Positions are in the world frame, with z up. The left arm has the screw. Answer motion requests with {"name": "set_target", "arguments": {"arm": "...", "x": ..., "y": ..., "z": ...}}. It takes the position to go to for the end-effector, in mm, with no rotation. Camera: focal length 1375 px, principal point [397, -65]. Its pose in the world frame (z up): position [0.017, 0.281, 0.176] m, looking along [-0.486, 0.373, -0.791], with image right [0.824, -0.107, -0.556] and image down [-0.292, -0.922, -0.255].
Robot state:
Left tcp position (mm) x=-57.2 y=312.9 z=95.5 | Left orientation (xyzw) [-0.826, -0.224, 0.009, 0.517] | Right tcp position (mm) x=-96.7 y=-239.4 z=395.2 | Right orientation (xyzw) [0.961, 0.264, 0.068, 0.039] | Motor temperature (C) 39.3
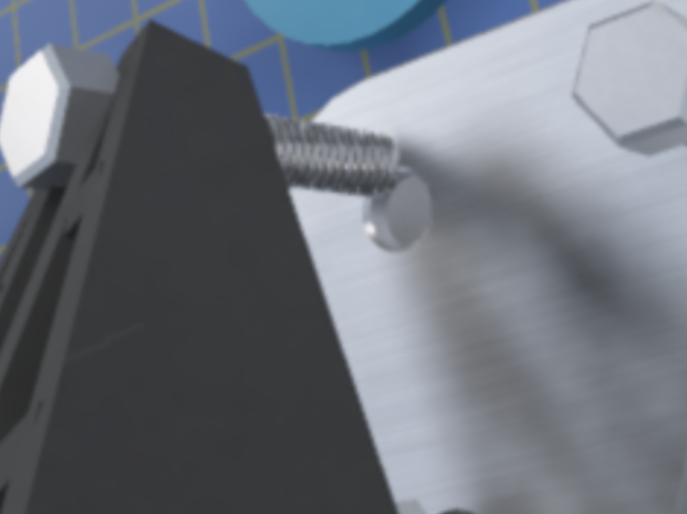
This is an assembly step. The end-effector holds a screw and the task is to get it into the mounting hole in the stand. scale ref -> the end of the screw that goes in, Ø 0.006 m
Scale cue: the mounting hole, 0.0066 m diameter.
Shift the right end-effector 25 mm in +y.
{"name": "set_target", "arguments": {"arm": "right", "x": -96.7, "y": -214.4, "z": 395.2}}
